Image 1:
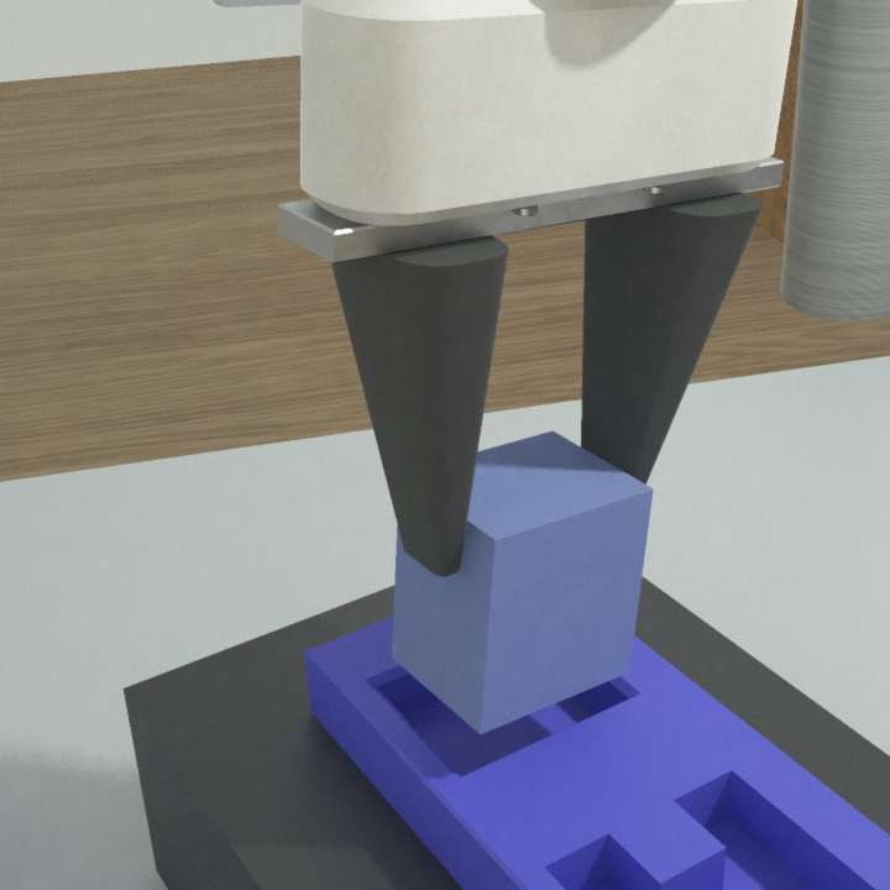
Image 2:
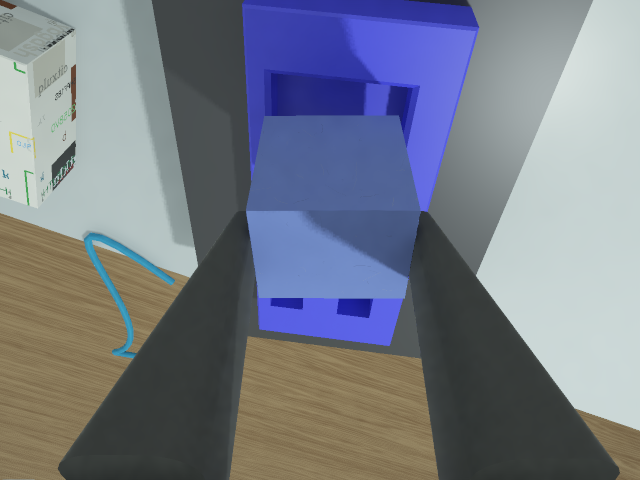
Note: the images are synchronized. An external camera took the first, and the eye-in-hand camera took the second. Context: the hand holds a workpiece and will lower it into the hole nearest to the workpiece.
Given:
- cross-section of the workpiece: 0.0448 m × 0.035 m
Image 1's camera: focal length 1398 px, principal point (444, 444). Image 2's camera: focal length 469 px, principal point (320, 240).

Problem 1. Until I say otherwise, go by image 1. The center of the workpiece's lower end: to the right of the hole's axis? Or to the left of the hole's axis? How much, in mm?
Right, 2 mm
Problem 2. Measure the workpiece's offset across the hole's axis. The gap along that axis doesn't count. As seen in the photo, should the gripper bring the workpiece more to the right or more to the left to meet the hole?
It should bring it more to the left.
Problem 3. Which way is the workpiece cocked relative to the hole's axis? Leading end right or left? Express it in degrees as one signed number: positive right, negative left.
-5
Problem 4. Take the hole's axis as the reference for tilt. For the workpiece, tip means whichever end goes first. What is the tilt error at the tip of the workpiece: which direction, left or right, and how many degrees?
Left, 5°
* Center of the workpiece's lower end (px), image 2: (331, 159)
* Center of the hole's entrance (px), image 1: (501, 686)
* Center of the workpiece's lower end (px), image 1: (510, 665)
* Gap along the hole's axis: 10 mm
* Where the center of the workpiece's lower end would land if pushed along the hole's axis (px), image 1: (510, 698)
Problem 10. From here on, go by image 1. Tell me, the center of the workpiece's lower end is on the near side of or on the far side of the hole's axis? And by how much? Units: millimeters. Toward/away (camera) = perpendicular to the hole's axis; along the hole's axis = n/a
Near side, 4 mm
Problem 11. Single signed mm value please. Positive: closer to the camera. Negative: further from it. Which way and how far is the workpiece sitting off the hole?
4
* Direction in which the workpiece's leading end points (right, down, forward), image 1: [-0.05, 0.90, 0.43]
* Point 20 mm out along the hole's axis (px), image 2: (331, 164)
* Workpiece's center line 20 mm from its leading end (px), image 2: (331, 194)
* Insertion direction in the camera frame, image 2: [0.11, -0.68, 0.73]
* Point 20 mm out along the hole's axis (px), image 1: (500, 620)
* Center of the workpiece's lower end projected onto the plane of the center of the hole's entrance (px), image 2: (333, 145)
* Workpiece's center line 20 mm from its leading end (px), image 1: (516, 593)
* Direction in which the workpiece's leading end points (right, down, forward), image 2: [0.01, -0.69, 0.73]
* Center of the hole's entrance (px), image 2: (336, 133)
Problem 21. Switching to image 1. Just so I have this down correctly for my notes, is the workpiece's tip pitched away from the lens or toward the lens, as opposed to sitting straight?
Toward
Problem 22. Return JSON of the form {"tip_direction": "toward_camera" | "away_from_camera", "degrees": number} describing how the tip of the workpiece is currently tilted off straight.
{"tip_direction": "toward_camera", "degrees": 3}
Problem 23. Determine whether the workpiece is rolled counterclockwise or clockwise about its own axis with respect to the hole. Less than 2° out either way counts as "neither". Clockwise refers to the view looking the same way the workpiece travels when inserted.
Counterclockwise
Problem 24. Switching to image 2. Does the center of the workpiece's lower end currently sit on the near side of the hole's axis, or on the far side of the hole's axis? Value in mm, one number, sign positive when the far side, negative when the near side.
+5
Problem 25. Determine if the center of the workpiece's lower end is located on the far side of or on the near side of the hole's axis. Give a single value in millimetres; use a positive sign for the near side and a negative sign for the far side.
-5
